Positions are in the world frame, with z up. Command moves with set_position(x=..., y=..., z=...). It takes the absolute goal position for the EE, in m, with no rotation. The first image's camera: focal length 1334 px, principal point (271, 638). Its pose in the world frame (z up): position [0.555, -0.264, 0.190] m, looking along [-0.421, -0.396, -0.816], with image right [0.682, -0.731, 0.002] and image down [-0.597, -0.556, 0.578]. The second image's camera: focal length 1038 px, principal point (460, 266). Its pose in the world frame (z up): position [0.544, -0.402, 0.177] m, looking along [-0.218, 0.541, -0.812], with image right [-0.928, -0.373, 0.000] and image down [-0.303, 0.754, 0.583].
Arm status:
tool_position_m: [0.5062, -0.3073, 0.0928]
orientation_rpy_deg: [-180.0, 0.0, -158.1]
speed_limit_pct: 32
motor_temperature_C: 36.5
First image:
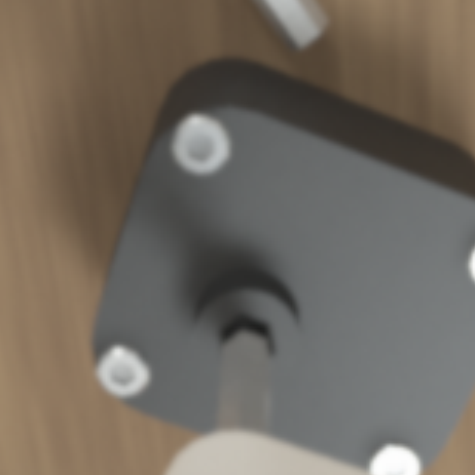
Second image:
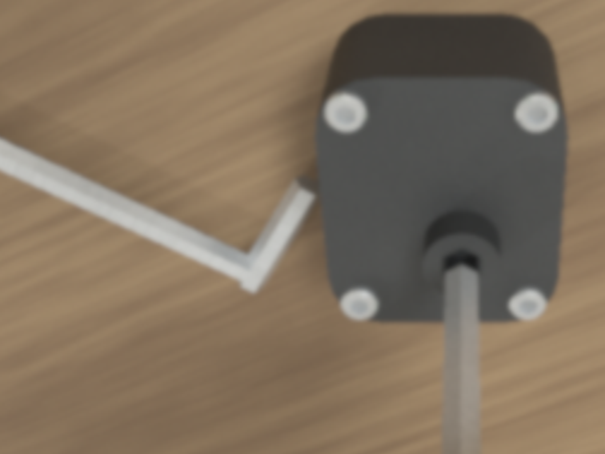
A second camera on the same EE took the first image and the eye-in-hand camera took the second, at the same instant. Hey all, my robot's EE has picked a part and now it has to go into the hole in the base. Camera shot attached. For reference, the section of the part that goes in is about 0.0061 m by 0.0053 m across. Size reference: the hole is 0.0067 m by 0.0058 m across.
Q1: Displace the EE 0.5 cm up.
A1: set_position(x=0.5062, y=-0.3073, z=0.0978)
